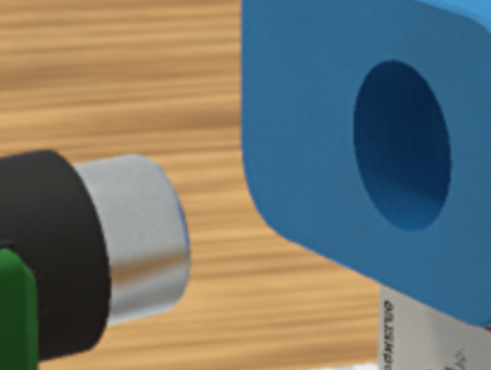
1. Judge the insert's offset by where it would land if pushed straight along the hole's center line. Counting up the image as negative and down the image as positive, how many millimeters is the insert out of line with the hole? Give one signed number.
+4.7 mm
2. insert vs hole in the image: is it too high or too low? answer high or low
low
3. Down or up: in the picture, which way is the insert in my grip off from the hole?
down
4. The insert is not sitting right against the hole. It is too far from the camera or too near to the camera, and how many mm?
Too far from the camera, by 5.8 mm.
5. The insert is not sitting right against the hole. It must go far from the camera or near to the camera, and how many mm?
Near to the camera, by 5.8 mm.
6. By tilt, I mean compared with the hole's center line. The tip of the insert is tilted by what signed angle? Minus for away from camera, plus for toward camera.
+2°
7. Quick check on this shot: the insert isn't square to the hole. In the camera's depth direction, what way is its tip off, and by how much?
Toward the camera, 2°
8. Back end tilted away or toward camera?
away
